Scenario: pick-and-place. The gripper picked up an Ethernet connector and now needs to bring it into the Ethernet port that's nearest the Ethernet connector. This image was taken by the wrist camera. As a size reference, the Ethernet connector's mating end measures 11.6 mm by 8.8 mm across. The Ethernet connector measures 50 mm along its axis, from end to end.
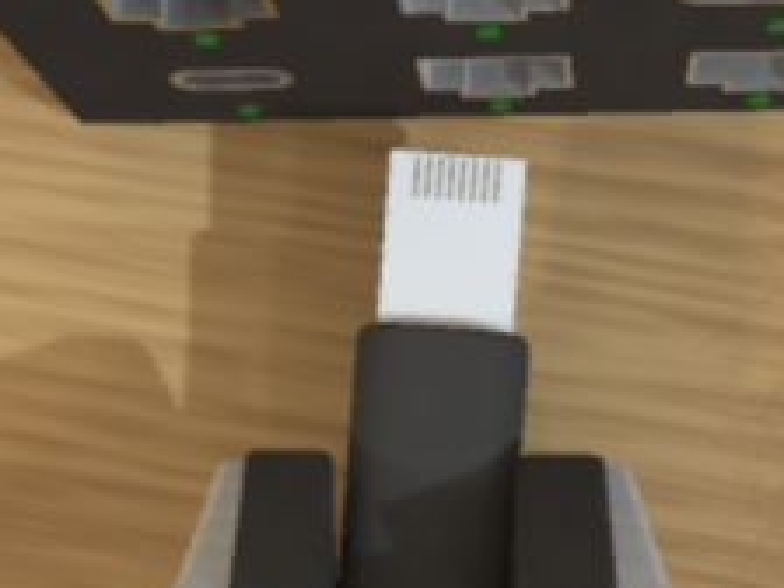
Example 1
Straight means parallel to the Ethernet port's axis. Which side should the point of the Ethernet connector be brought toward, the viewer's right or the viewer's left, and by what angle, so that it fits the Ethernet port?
The viewer's left, 4°

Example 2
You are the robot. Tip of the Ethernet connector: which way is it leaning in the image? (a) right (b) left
a

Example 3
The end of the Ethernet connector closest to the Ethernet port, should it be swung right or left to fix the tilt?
It should be swung left.

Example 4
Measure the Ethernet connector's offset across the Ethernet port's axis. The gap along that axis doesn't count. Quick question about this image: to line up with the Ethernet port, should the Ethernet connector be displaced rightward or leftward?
It should be displaced rightward.

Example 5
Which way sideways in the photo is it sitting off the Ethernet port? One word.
left

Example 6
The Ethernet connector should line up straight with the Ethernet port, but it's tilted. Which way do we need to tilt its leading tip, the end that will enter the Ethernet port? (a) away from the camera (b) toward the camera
a
